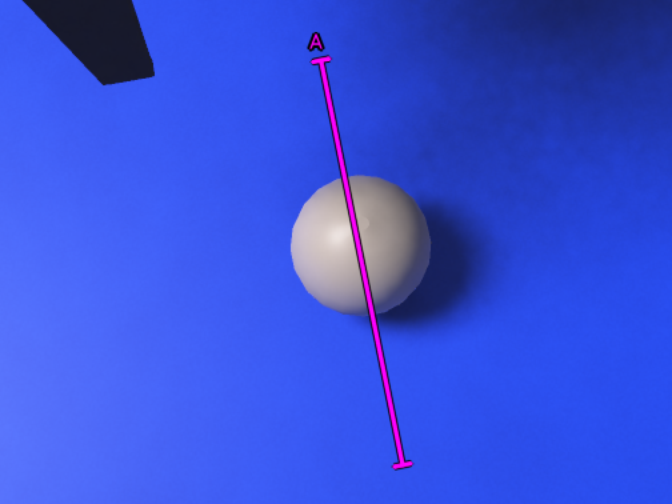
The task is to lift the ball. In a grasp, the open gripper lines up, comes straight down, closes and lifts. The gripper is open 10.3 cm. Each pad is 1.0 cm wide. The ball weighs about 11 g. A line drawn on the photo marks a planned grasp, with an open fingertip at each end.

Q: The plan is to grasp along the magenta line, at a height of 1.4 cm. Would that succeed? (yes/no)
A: yes
